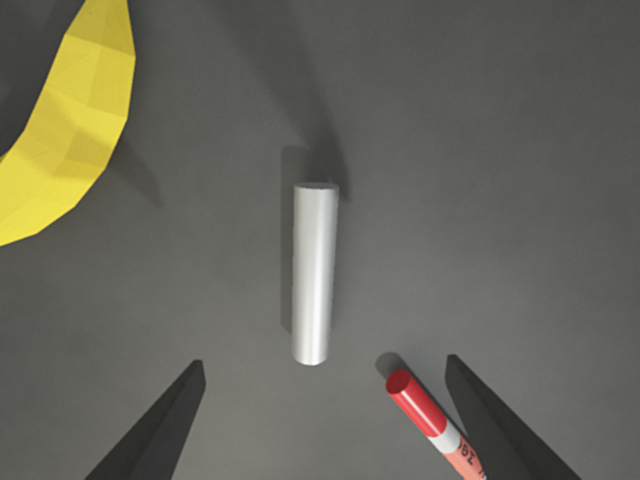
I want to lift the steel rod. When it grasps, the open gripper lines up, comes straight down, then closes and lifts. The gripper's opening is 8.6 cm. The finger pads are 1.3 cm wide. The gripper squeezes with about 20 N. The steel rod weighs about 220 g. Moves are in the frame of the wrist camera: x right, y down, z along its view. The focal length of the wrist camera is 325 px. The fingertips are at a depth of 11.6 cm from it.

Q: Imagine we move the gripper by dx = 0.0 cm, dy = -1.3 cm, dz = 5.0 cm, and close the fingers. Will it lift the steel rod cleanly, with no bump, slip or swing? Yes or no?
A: Yes

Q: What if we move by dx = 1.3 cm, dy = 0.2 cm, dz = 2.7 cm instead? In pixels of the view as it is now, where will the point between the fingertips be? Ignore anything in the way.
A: (353, 348)

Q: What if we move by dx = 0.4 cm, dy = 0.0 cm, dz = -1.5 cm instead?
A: (339, 389)

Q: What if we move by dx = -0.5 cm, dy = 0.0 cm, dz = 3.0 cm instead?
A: (313, 343)
